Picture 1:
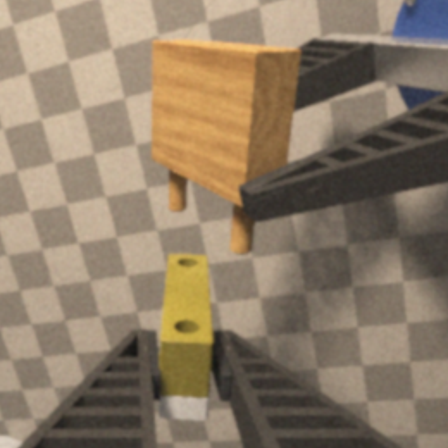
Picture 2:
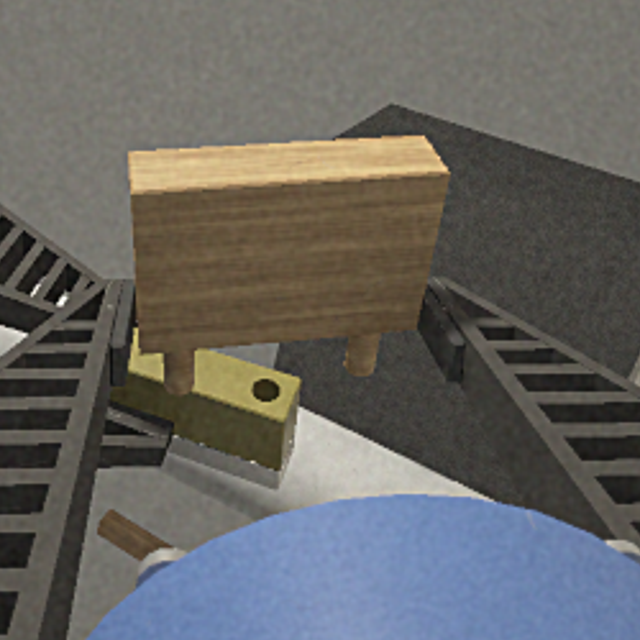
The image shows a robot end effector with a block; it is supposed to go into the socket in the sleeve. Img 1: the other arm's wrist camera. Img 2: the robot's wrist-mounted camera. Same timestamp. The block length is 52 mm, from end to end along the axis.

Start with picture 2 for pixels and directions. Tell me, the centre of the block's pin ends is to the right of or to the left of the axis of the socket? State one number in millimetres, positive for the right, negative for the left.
18
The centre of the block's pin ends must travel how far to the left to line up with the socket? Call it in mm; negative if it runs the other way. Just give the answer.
18
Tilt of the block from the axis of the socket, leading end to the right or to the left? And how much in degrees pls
0°
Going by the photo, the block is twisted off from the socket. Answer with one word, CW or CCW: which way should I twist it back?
CW
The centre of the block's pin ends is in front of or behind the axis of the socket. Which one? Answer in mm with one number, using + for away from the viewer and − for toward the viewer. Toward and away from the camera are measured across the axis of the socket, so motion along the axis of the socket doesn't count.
-12
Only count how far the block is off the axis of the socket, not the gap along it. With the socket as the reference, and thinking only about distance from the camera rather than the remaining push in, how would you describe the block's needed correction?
Further from the camera
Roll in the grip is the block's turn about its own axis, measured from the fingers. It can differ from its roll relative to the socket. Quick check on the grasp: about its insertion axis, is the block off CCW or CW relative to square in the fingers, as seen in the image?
CCW
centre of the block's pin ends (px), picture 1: (206, 228)
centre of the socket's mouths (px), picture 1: (187, 290)
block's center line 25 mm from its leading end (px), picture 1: (210, 146)
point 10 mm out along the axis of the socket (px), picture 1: (188, 258)
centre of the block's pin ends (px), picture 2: (270, 376)
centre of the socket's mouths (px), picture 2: (187, 365)
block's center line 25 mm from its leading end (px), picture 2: (277, 282)
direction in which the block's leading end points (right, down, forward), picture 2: [-0.03, 0.84, 0.54]
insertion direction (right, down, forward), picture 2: [-0.03, 0.84, 0.54]
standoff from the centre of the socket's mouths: 11 mm
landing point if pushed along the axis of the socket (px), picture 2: (267, 411)
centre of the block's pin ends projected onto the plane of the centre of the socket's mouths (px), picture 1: (204, 260)
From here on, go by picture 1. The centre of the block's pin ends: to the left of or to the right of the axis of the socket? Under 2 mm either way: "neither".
right
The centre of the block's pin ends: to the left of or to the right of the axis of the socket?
right
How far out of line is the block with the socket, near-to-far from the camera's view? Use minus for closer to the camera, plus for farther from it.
+21 mm
